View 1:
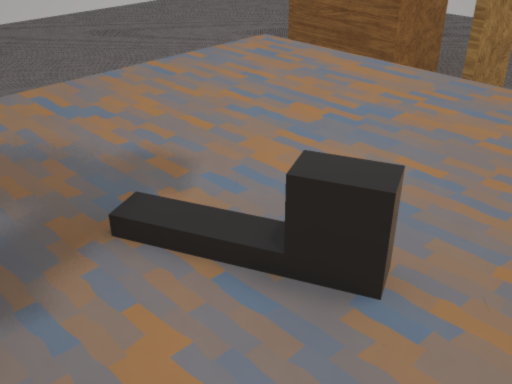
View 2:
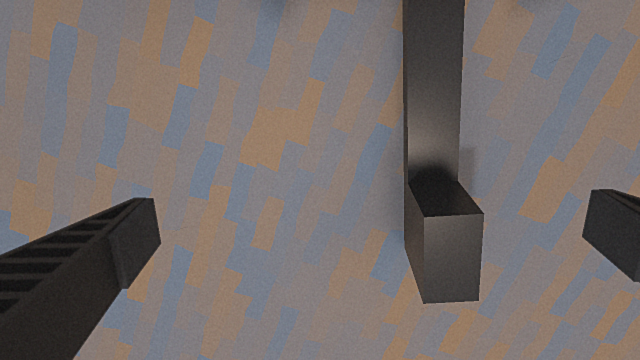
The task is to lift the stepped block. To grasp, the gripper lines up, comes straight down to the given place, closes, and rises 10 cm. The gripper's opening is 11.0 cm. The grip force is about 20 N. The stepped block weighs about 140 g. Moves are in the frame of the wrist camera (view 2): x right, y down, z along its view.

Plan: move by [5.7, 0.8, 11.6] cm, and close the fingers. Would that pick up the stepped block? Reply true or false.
true

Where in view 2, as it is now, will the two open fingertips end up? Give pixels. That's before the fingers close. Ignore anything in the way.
[347, 216] and [558, 212]

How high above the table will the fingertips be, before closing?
6.0 cm

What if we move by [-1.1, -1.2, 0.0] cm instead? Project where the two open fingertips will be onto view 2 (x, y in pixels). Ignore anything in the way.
[114, 175] and [540, 167]

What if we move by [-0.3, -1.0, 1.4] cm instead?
[164, 182] and [544, 174]

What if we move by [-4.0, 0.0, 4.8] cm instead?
[99, 208] and [396, 203]
